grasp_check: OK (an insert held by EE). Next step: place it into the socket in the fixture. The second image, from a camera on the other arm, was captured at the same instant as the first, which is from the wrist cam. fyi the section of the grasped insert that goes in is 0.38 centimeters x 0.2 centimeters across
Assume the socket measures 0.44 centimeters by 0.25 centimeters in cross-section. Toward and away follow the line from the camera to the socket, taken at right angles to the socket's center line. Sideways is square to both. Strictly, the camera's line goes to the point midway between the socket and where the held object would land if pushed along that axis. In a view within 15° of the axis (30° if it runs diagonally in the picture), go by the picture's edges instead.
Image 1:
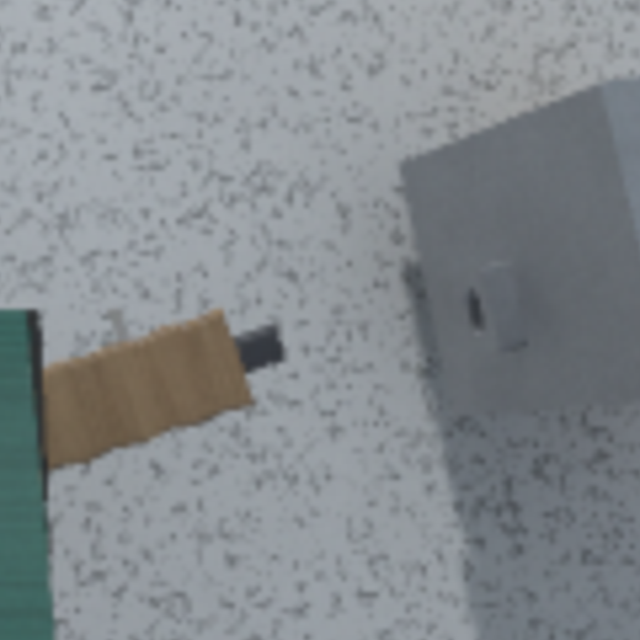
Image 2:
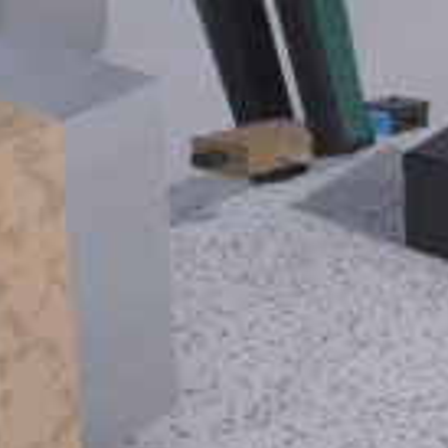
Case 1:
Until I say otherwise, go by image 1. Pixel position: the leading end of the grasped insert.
[280, 341]
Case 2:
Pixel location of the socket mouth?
[474, 311]
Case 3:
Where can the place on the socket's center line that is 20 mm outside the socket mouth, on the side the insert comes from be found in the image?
[296, 345]
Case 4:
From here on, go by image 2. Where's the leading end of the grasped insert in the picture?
[202, 161]
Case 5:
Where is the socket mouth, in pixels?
[90, 235]
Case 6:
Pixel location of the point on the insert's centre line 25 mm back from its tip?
[289, 140]
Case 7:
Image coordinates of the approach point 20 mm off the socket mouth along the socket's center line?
[187, 185]
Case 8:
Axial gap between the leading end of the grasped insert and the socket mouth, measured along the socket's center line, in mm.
23 mm
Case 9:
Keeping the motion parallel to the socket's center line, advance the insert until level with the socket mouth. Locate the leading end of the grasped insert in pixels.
[92, 216]
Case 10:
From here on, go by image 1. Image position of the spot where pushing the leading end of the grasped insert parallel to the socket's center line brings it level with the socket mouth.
[486, 303]
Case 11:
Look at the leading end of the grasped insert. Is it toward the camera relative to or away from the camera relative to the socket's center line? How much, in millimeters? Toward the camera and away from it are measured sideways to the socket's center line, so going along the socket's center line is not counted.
3 mm toward
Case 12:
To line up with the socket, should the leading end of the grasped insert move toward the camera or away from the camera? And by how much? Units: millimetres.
3 mm away
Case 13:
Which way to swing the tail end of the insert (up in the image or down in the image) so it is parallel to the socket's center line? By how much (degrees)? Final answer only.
8° up
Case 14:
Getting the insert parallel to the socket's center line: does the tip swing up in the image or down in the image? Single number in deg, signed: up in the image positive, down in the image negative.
-8
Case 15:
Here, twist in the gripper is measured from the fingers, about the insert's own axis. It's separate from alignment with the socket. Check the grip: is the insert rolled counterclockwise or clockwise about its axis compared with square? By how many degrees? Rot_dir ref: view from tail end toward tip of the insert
Hard to tell from this view: probably between 4° counterclockwise and 37° counterclockwise. A closer look or another angle would help.
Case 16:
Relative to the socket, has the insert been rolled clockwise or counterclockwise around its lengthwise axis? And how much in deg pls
Unclear from this view: probably between 25° clockwise and 9° counterclockwise. A closer look or another angle would help.
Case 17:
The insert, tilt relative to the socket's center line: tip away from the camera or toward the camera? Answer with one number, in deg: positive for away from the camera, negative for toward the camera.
-14
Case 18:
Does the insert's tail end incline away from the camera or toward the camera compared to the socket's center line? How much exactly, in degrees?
14° away
